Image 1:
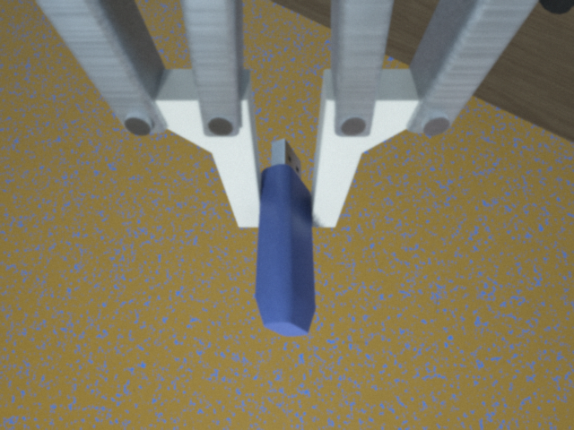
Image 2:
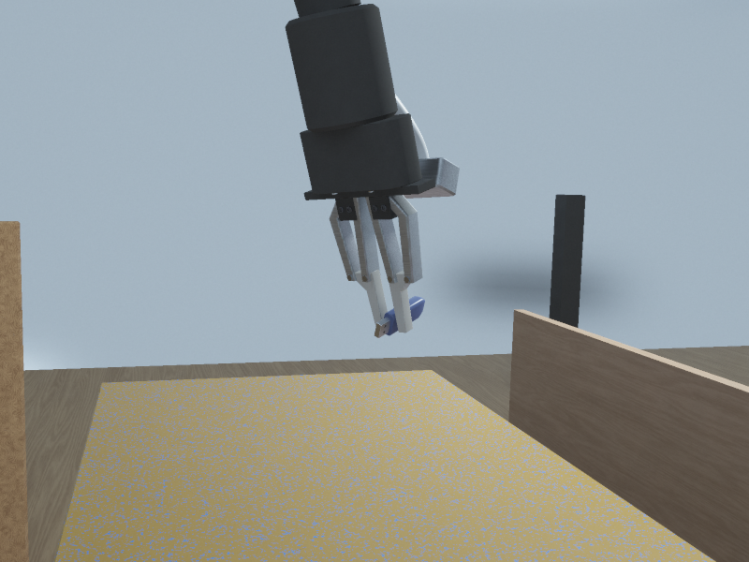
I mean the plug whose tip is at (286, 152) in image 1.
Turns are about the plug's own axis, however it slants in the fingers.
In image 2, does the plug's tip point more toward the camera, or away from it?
toward
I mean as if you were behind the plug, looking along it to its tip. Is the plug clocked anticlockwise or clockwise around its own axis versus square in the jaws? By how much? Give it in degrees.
anticlockwise, 26°
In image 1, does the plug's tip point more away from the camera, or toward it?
away
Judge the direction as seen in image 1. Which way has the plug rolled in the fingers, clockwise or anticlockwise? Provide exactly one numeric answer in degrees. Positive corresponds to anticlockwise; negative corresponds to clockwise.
26
